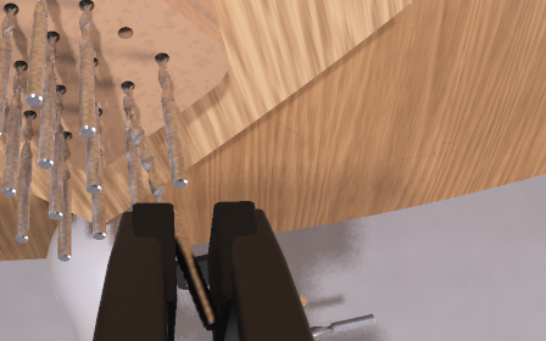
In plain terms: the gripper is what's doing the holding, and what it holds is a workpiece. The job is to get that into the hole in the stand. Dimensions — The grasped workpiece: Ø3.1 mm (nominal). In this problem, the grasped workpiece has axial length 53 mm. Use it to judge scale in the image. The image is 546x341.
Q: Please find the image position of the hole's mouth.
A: (125, 33)
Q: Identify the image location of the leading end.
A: (132, 118)
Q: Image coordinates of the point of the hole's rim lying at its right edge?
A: (133, 32)
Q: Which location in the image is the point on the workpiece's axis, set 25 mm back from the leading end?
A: (164, 203)
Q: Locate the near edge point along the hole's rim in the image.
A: (125, 27)
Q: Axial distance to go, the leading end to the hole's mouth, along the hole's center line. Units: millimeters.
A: 25.6 mm
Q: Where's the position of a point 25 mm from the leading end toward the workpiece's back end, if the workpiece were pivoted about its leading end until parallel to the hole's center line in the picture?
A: (140, 214)
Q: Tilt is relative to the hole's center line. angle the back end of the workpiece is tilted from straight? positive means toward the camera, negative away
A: +5°
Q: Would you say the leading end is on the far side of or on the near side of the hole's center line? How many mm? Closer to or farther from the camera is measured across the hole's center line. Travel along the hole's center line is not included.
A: 2.7 mm to the far side
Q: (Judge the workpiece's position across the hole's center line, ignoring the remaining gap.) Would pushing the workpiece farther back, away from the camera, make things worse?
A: Yes
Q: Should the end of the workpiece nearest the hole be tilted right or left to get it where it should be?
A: right
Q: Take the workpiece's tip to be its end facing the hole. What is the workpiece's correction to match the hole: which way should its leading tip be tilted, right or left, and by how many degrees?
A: Right, 11 degrees
